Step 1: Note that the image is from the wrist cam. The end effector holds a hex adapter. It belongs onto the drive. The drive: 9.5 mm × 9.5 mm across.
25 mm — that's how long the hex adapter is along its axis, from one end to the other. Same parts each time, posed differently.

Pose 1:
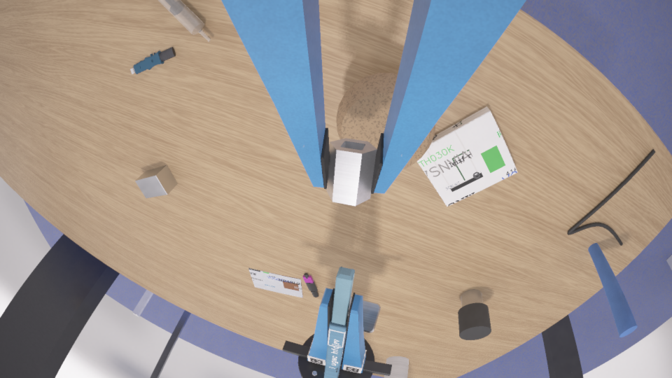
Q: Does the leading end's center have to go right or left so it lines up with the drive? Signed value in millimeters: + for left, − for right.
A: -4
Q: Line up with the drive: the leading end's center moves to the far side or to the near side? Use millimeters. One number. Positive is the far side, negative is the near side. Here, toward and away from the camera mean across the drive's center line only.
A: 0
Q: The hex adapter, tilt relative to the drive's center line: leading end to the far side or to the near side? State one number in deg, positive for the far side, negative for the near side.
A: 0
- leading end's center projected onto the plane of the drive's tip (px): [339, 270]
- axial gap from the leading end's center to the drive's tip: 50 mm

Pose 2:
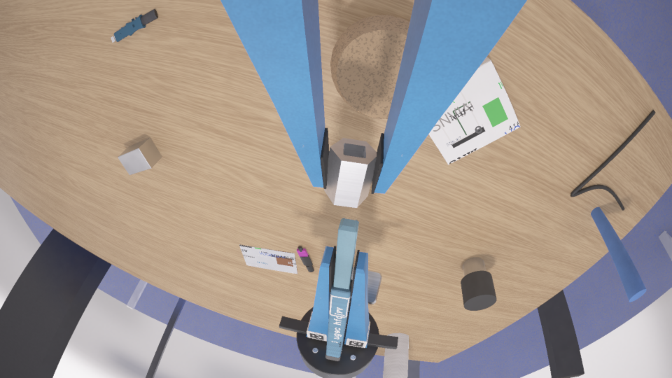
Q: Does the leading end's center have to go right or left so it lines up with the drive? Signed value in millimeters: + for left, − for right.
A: -3
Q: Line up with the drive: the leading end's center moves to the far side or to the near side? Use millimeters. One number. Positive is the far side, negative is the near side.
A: -4
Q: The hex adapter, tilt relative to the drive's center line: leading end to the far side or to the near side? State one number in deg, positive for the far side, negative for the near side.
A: 10
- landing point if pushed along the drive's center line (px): [343, 217]
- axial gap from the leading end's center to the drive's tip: 14 mm

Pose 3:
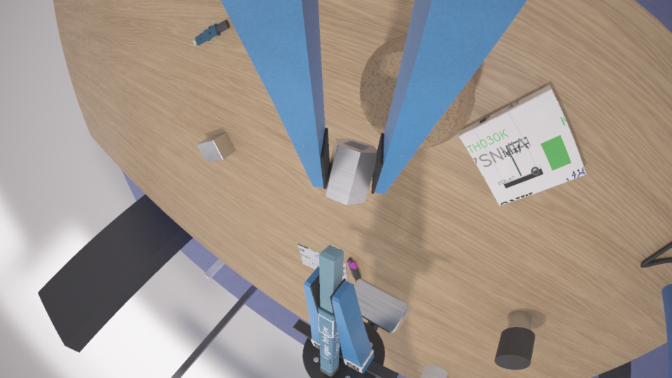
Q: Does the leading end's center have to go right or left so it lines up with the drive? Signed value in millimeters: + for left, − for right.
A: 5
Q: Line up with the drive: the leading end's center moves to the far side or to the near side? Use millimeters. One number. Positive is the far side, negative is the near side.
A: -11
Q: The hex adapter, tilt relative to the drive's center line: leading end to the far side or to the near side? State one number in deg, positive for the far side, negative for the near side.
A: -6
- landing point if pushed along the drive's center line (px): [342, 237]
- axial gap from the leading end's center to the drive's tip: 27 mm

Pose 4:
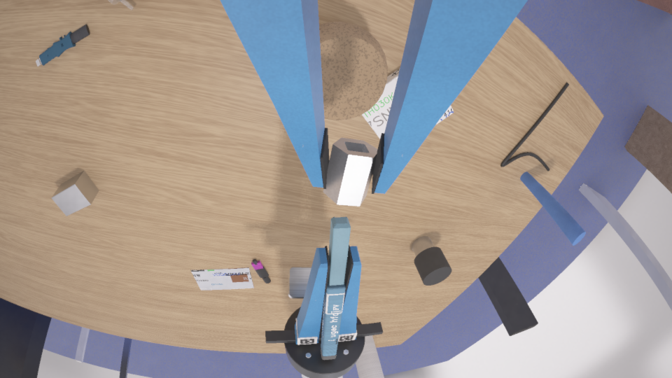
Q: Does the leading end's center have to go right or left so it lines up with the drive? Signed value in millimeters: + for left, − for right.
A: 1
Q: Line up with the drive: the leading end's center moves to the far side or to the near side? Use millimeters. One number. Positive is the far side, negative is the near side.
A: 5
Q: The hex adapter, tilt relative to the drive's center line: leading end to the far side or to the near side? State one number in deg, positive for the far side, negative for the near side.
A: 2
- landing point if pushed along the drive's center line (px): [342, 225]
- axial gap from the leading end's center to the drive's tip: 18 mm

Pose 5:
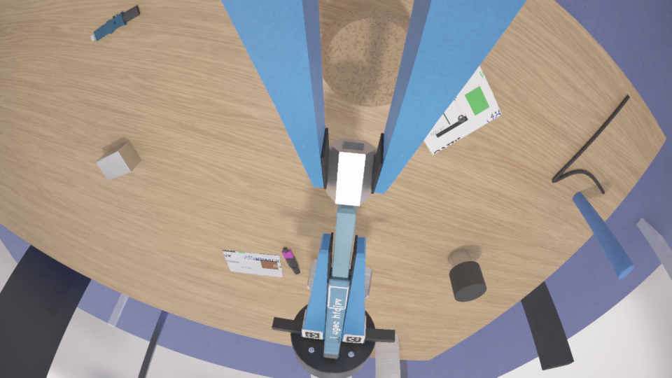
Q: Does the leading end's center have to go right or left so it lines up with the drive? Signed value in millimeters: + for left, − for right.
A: 0
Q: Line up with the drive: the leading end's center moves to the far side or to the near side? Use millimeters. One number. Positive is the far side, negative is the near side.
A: 0
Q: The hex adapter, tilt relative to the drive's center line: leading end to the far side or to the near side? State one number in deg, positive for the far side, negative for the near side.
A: 0
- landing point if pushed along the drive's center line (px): [347, 205]
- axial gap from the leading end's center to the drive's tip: 6 mm

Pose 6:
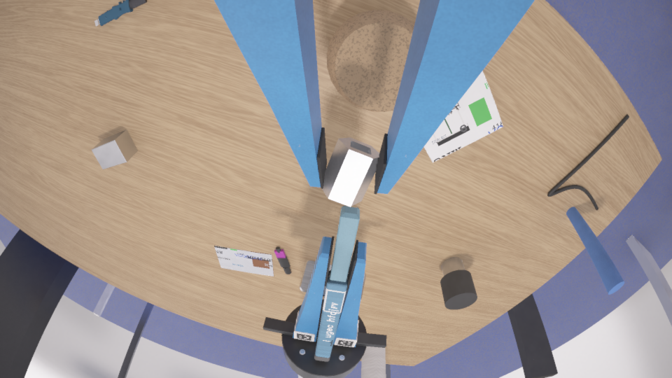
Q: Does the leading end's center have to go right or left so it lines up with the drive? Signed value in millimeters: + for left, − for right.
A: -6
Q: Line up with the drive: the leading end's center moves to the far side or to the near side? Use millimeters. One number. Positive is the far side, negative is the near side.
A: -1
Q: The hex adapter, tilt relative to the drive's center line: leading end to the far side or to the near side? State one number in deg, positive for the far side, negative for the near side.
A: -2
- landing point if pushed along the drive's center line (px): [338, 206]
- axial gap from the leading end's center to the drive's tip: 7 mm

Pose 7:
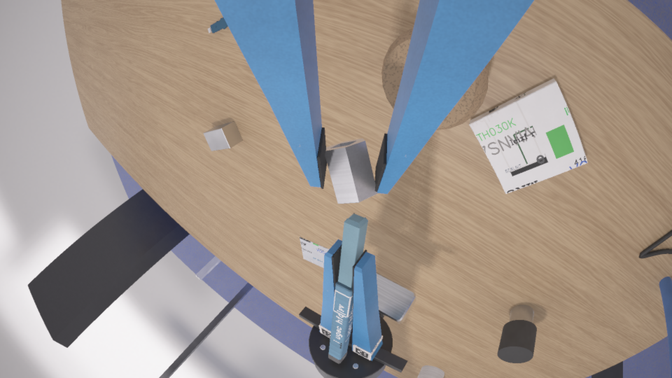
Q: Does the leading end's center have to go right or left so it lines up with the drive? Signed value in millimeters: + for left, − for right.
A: -1
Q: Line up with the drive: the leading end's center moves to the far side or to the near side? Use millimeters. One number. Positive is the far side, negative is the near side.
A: 2
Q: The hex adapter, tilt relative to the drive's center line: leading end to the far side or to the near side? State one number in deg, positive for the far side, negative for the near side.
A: -10
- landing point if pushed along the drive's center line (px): [353, 220]
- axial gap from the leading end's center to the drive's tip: 14 mm

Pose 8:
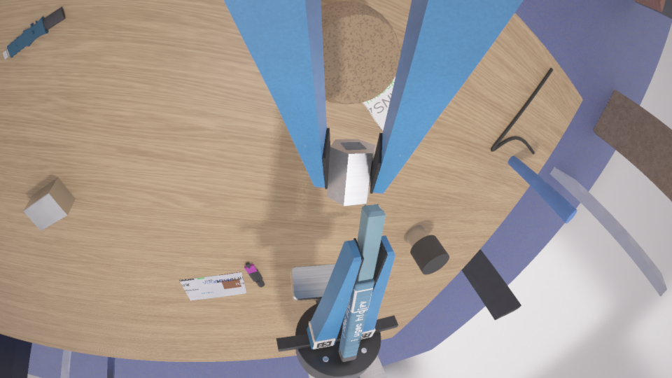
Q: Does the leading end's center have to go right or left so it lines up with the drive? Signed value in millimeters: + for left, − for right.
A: -13
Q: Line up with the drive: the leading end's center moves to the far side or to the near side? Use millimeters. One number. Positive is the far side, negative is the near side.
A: -1
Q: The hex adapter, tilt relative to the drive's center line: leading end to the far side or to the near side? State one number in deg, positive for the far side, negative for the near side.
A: 0
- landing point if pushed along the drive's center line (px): [347, 203]
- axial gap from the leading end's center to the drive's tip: 5 mm
